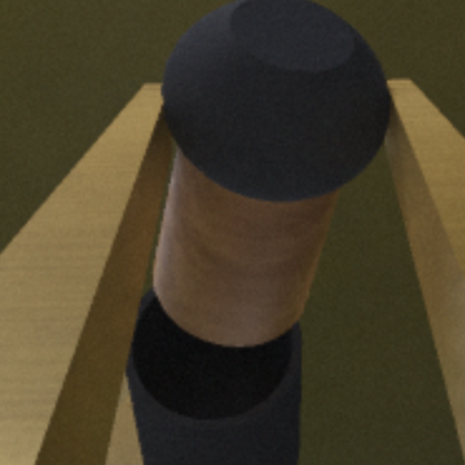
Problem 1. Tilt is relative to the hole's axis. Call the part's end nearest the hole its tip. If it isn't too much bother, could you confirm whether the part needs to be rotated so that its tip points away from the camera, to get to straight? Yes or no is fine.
Yes
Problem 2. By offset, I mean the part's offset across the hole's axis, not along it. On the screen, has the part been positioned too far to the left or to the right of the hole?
It has been positioned too far to the right.
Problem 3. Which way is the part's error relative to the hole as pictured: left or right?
Right
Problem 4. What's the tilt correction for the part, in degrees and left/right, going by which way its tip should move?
12° right
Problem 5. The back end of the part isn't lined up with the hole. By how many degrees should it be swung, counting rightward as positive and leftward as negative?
-12°
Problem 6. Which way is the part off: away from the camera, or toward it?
away
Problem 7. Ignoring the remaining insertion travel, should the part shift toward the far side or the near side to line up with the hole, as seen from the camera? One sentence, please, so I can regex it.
It should shift toward the near side.
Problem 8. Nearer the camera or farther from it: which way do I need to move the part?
Nearer the camera.
